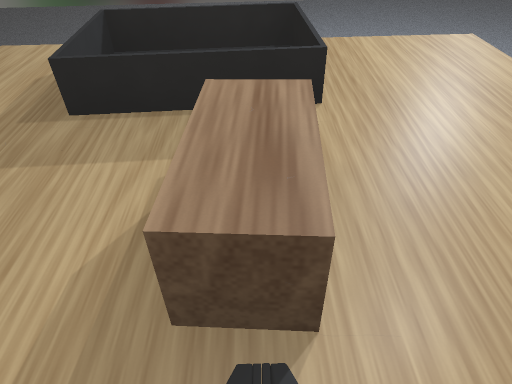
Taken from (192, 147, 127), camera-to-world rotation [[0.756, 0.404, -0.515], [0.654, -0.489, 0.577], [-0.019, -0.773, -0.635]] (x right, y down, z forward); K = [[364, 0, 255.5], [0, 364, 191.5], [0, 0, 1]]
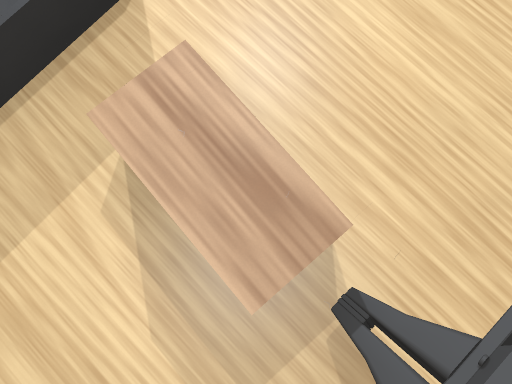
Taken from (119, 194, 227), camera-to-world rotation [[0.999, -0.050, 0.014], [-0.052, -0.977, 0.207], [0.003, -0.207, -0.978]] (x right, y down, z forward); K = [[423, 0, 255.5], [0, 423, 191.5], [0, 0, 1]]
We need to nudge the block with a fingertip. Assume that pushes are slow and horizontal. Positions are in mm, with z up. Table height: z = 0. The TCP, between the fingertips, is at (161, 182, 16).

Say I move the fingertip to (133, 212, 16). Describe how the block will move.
It slides along with almost no turn.
